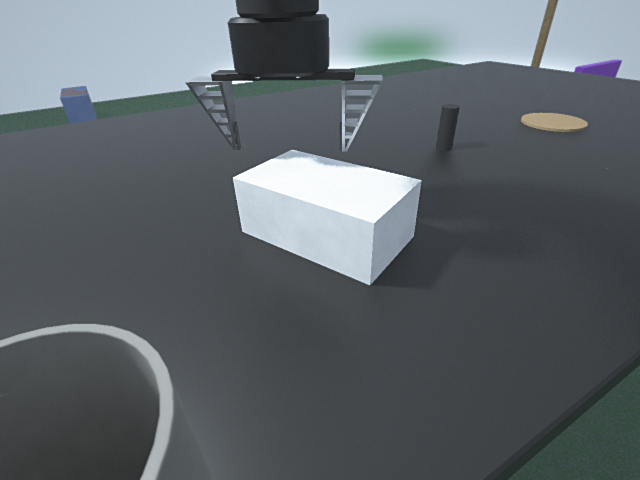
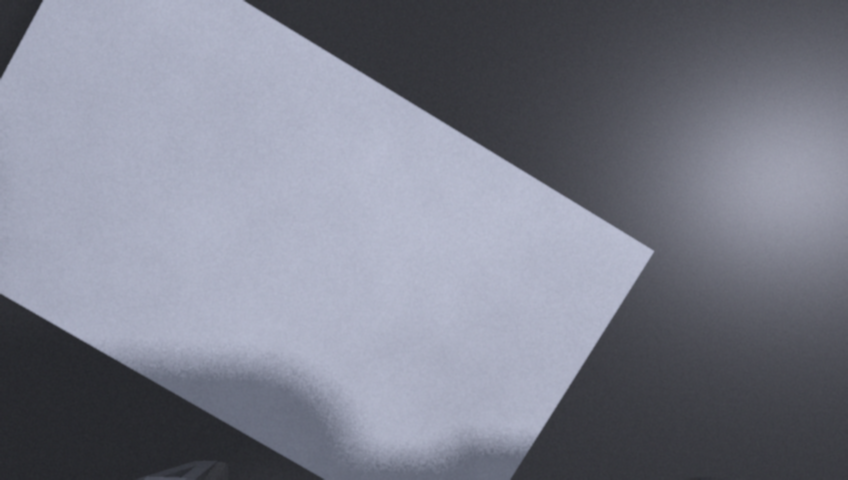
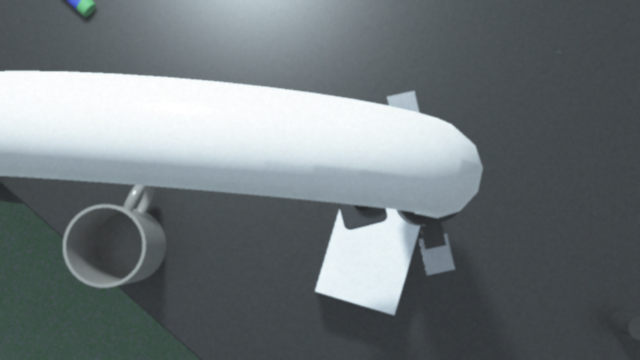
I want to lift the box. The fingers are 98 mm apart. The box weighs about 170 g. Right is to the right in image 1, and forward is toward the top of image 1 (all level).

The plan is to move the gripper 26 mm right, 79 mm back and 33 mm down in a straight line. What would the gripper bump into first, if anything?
The box
